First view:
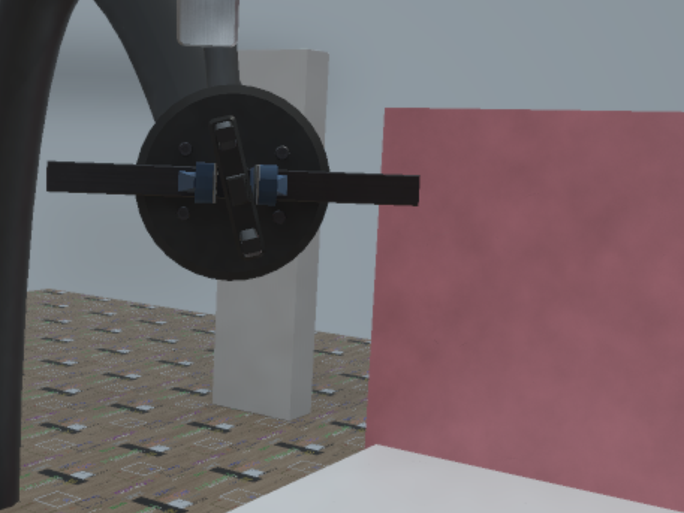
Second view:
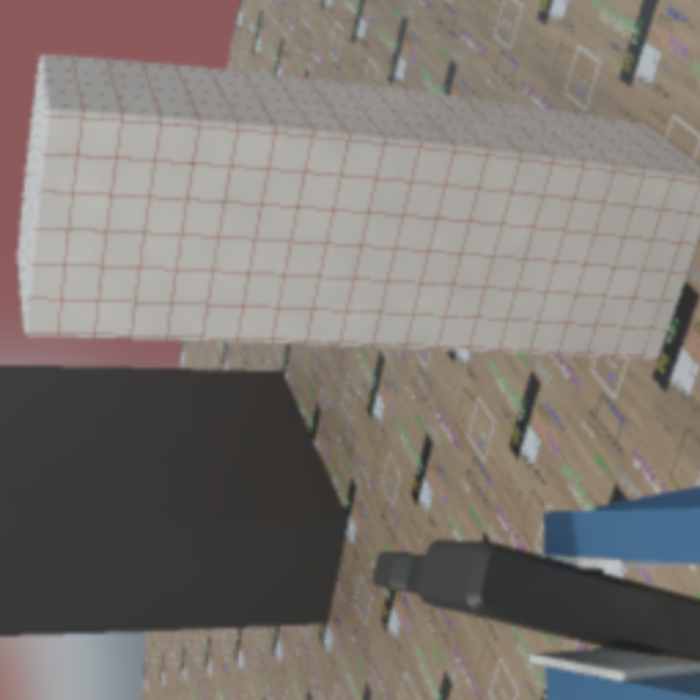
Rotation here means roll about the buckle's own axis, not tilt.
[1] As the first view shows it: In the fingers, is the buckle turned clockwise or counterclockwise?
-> counterclockwise
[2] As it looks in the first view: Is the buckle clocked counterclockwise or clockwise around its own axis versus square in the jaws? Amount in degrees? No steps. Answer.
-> 15° counterclockwise
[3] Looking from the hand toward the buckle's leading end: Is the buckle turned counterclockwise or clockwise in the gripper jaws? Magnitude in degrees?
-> 15° clockwise
